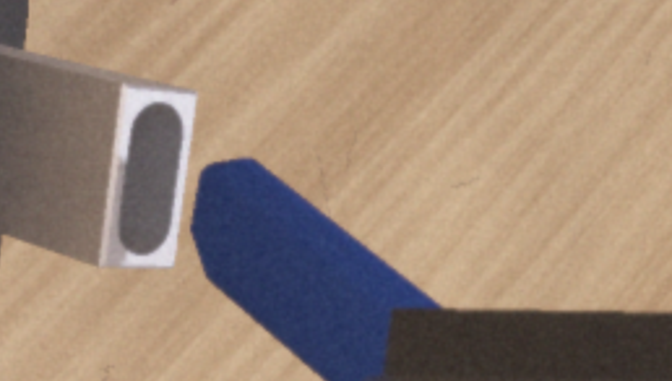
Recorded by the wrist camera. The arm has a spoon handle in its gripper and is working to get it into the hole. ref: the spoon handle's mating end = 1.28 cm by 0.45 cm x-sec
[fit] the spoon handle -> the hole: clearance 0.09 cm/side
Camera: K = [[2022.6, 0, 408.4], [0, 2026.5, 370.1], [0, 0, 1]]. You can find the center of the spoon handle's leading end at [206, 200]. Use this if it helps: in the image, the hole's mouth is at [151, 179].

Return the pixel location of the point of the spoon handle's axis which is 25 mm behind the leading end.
[378, 341]
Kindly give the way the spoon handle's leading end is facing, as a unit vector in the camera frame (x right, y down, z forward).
[-0.62, -0.51, 0.59]
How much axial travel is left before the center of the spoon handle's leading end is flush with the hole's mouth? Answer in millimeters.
9 mm
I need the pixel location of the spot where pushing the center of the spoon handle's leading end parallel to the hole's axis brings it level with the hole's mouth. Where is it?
[149, 183]
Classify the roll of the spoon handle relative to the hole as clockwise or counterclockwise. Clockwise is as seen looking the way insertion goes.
Counterclockwise
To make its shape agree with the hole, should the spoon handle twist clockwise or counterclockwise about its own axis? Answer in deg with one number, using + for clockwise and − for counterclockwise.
12
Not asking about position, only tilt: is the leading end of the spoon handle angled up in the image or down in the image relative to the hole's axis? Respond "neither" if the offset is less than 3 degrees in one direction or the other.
Up
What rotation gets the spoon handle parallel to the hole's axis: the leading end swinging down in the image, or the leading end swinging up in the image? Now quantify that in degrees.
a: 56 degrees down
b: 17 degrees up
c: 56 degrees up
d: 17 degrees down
d
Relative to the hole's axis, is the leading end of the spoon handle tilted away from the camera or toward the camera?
Toward
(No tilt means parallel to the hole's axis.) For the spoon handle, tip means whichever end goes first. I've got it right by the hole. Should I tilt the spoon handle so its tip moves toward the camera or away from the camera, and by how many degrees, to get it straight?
Tip away from the camera, 4°
